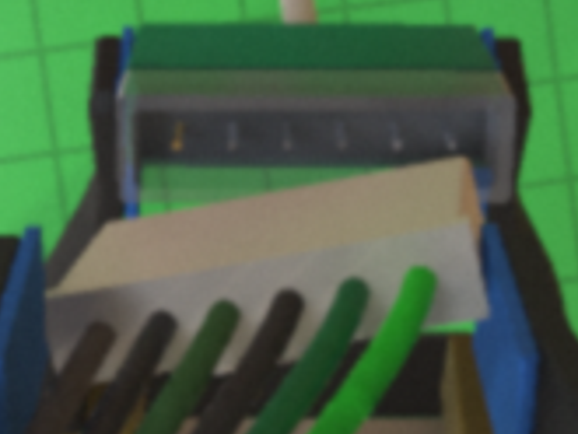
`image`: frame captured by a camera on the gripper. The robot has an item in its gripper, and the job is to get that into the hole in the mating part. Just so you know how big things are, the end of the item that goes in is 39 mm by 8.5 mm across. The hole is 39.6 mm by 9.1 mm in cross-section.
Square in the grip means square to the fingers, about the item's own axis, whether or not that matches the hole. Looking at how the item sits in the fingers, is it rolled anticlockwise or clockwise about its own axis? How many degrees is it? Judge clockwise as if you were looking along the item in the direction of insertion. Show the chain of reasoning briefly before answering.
Across its leading end, its midline runs from [113, 260] to [477, 194]
Square in the fingers, that would run from [106, 218] to [481, 238]
So it's rolled about 14° anticlockwise
Answer: anticlockwise, 14°
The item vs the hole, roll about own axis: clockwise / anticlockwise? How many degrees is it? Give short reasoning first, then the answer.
Across its leading end, its midline runs from [113, 260] to [477, 194]
Matched to the hole, that would run from [106, 216] to [481, 240]
So it's rolled about 15° anticlockwise
Answer: anticlockwise, 15°
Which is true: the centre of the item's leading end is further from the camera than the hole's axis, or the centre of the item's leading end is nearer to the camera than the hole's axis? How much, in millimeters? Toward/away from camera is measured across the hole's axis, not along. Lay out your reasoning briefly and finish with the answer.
Leading end at [290, 228], hole at [315, 149]
Gap along the axis ≈ 9.6 mm
Pushed straight in, it lands at [288, 194]
Its miss has a component of 41.9 px further from the camera
Scale that way ≈ 8.61 px/mm
Offset = 41.9 / 8.61 = 4.9 mm
Answer: further, 4.9 mm
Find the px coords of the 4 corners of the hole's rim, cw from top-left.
[131, 109], [500, 110], [496, 189], [133, 188]
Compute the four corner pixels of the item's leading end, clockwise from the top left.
[102, 223], [468, 154], [485, 233], [123, 297]
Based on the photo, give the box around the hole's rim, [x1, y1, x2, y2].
[131, 109, 500, 189]
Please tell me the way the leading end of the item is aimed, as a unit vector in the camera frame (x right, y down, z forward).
[0.16, -0.26, 0.95]
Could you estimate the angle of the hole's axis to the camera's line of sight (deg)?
20°
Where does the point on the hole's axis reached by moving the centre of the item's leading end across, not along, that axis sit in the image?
[318, 181]
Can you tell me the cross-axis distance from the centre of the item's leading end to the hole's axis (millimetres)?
5.9 mm
